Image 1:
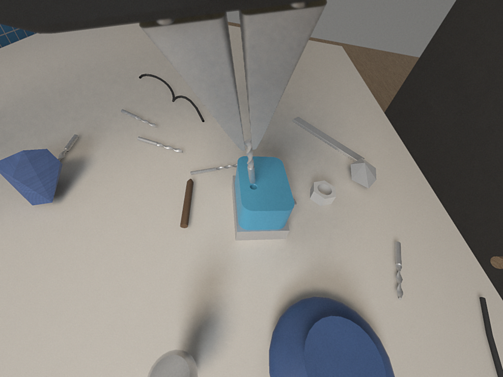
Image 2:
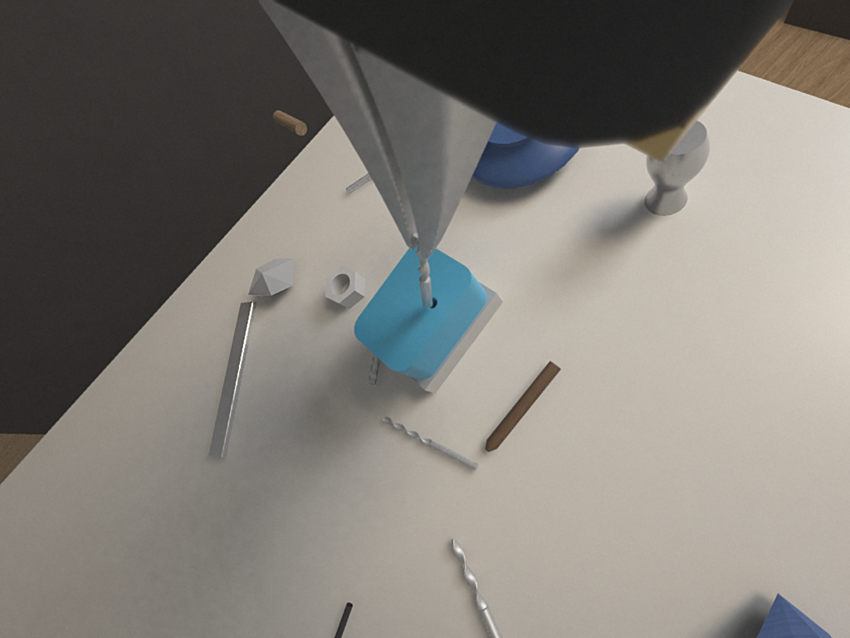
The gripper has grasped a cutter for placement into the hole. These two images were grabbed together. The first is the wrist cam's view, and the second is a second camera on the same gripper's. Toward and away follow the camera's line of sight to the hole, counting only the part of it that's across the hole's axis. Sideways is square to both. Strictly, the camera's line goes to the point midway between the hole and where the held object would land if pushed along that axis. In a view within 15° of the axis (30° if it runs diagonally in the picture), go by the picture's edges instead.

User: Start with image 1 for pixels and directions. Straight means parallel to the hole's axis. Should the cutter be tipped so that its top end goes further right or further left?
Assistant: right
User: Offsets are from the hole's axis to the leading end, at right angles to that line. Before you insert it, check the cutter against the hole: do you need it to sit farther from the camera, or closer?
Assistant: Closer
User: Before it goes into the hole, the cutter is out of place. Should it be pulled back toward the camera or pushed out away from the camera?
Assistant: Pulled back
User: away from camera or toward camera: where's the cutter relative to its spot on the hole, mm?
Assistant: away from camera, 1.4 mm
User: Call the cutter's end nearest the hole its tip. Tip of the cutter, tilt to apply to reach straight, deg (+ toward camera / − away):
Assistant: 20°
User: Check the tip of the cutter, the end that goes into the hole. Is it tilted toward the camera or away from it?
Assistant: Away from it
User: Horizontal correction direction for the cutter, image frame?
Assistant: right
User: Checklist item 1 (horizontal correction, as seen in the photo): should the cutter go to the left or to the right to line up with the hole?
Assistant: Right
